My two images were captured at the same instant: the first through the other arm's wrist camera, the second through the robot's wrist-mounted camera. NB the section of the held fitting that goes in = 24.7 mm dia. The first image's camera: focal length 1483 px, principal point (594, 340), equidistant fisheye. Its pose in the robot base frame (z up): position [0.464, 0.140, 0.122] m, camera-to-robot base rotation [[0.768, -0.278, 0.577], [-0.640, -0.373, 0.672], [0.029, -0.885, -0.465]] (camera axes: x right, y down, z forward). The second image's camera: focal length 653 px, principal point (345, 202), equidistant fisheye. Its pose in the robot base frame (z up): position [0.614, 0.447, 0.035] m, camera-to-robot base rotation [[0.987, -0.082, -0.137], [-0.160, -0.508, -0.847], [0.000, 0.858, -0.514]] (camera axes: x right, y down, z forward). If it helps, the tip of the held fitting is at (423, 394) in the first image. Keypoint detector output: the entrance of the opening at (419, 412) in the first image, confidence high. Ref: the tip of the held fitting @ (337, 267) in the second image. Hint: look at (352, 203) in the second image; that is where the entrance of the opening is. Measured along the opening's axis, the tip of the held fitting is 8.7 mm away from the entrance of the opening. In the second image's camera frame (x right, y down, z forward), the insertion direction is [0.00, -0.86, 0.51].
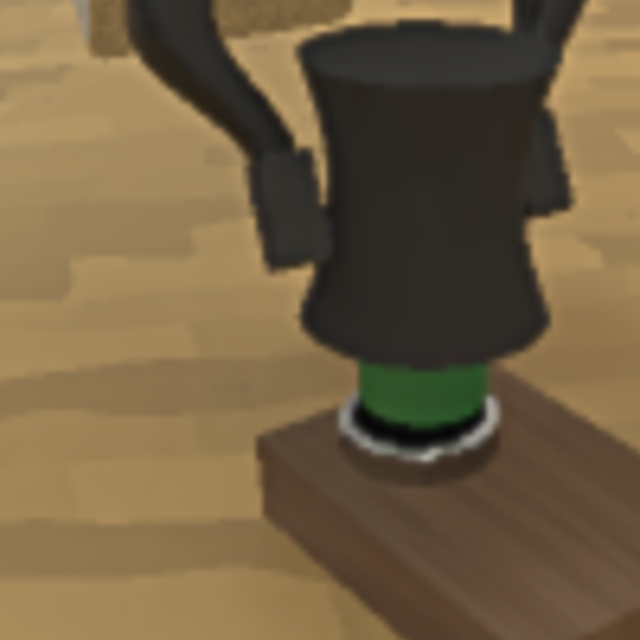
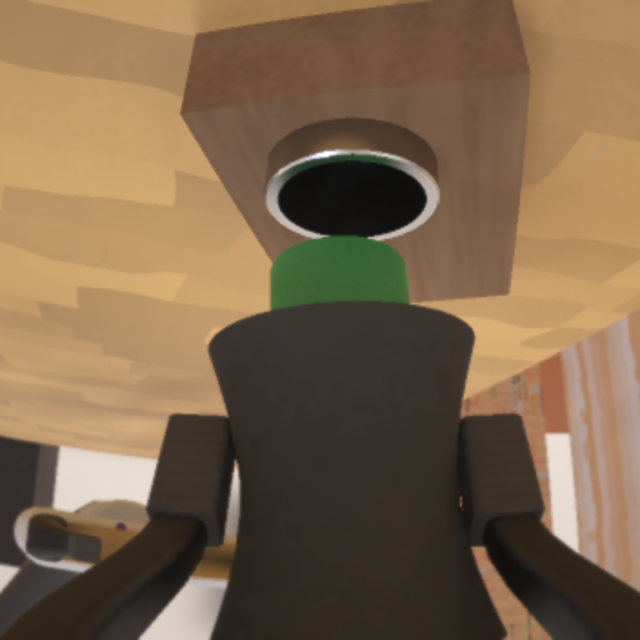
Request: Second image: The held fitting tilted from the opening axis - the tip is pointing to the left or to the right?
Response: left
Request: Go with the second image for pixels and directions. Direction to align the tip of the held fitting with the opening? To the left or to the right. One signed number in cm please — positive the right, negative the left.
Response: 0.26
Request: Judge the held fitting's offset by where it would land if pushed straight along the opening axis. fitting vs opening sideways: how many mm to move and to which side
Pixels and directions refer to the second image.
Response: 2.6 mm, right
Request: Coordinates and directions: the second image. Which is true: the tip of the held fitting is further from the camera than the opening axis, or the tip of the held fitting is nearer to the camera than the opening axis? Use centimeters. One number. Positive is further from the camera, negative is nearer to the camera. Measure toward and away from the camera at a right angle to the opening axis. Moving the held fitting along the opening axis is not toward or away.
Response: 0.81
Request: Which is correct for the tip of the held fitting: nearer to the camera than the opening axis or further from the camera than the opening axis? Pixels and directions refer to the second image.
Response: further
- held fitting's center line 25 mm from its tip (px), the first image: (425, 270)
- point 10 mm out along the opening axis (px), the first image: (417, 366)
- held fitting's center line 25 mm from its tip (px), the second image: (344, 401)
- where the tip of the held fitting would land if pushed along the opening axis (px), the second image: (338, 225)
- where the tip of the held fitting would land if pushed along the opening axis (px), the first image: (424, 434)
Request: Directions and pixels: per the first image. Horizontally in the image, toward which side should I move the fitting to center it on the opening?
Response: The left.
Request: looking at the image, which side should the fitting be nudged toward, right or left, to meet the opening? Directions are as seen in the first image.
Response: left
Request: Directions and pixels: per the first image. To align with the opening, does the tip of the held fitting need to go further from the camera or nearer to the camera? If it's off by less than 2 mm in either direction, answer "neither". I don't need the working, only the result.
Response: further
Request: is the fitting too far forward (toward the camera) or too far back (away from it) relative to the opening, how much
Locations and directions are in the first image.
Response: too far forward, 8.4 mm
